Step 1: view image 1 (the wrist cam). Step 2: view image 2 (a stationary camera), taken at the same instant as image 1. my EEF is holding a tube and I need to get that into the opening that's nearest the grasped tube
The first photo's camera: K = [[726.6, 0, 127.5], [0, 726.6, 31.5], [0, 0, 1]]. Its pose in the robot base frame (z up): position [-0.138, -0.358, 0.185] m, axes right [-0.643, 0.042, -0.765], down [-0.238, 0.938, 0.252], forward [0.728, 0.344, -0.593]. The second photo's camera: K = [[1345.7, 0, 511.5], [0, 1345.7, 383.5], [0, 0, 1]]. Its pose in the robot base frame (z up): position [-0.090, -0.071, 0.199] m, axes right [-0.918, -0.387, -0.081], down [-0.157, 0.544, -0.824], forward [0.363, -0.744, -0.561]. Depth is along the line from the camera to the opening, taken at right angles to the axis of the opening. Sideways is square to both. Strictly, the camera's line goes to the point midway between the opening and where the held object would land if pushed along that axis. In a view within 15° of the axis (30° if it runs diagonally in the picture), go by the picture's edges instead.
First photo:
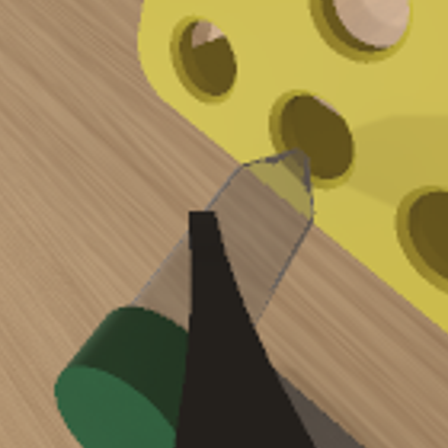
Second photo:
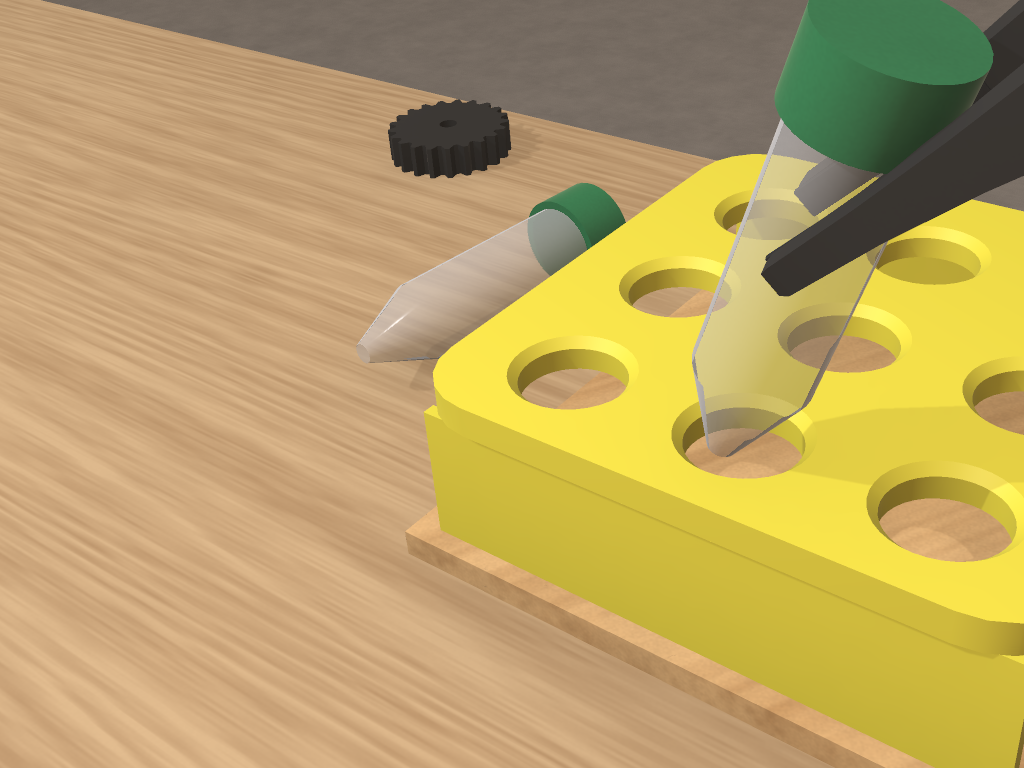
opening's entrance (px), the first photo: (310, 139)
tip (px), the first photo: (298, 158)
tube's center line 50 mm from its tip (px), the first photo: (213, 286)
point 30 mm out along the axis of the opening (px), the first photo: (228, 184)
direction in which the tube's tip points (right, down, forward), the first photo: [0.52, -0.39, 0.76]
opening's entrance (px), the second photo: (743, 433)
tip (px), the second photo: (721, 445)
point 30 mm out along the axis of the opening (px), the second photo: (746, 293)
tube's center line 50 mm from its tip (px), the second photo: (812, 234)
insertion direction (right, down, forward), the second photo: [0.08, 0.82, 0.56]
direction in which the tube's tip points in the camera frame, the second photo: [-0.17, 0.69, 0.71]
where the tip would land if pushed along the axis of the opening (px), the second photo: (721, 450)
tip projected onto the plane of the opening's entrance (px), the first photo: (300, 156)
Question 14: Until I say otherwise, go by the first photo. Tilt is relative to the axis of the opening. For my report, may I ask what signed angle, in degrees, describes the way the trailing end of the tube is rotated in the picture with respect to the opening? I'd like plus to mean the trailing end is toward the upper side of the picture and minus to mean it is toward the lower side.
-16°
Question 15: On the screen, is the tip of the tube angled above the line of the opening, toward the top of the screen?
Yes
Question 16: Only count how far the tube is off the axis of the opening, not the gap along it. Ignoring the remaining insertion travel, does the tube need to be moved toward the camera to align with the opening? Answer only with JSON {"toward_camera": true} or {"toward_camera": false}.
{"toward_camera": true}
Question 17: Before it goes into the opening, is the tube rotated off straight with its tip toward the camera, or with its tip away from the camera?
It's rotated with its tip away from the camera.
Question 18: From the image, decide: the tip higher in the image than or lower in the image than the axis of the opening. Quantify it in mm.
lower, 2.5 mm
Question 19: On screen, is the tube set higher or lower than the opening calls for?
lower
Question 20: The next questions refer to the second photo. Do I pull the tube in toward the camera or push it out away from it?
Push it out away from the camera, 5.1 mm.
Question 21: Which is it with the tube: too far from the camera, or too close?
Too close to the camera, 5.1 mm.
